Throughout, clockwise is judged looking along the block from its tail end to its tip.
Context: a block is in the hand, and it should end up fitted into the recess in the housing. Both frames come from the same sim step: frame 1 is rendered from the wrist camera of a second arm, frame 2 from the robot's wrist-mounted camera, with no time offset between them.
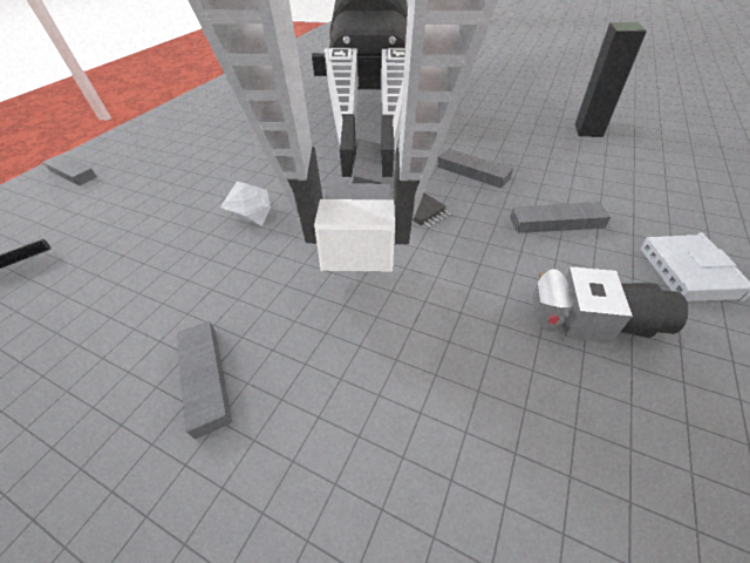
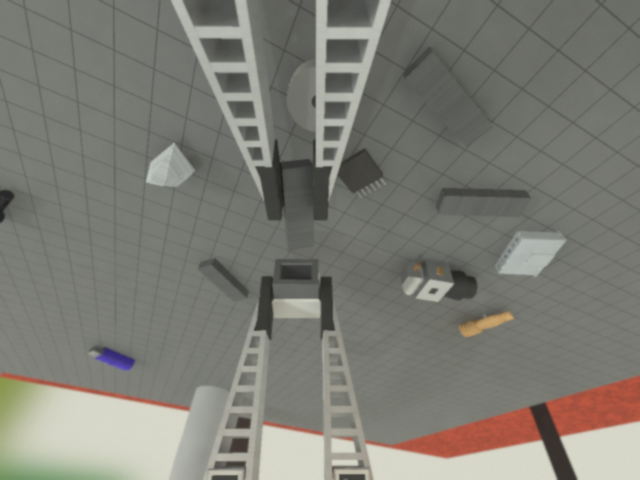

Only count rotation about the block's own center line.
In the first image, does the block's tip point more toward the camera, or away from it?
toward

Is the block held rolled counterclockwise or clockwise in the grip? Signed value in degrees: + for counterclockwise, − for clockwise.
14
